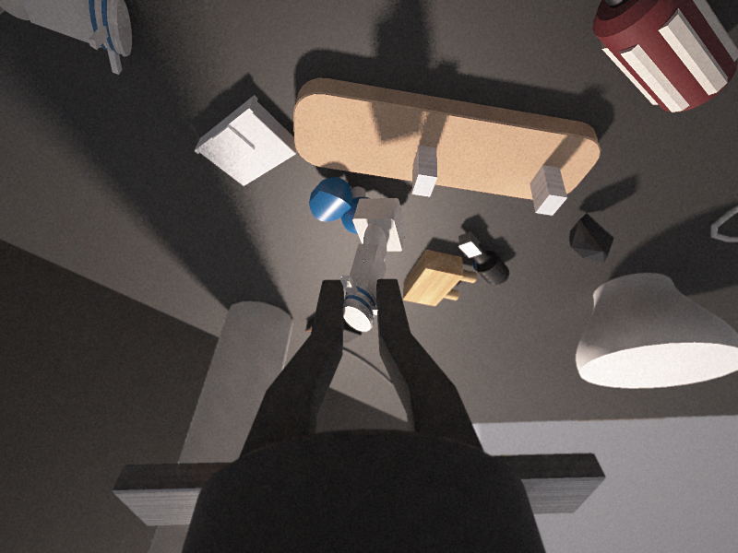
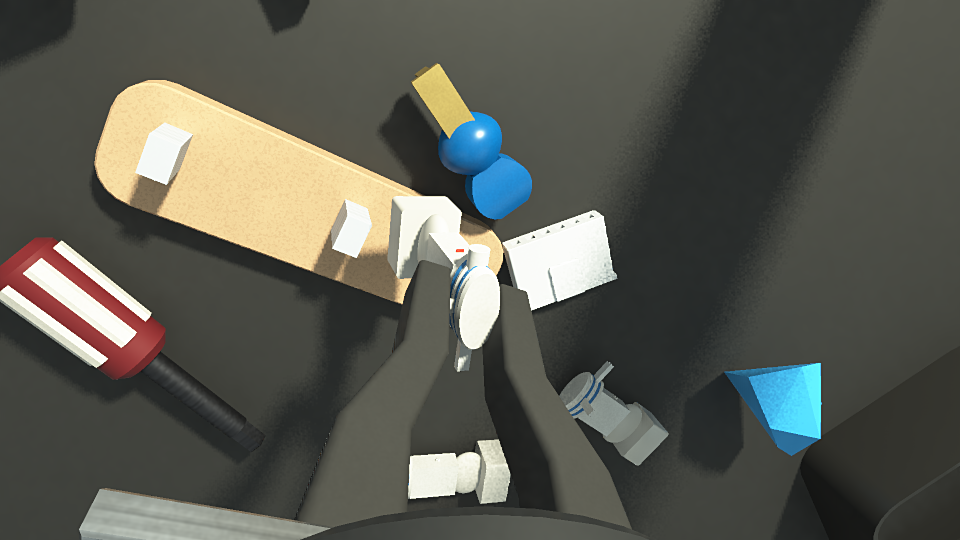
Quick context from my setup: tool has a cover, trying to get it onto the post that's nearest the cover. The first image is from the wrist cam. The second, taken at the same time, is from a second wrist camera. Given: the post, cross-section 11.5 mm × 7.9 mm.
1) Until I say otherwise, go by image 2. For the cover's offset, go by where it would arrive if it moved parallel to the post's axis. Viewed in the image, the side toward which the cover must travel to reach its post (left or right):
Left
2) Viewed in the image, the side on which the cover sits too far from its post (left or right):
Right
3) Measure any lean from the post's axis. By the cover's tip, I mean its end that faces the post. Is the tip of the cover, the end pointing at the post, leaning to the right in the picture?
No
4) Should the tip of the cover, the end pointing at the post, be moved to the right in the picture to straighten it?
Yes
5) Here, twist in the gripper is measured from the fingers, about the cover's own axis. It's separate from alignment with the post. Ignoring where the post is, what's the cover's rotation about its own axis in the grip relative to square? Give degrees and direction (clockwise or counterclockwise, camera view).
15° counterclockwise
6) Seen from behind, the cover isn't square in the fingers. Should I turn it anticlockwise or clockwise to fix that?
clockwise
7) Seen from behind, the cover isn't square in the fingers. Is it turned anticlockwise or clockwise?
anticlockwise
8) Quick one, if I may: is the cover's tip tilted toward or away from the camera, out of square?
Toward
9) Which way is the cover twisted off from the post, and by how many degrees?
Counterclockwise, 21°
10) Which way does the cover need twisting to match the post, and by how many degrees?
Clockwise, 21°
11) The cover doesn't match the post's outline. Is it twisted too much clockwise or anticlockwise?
anticlockwise
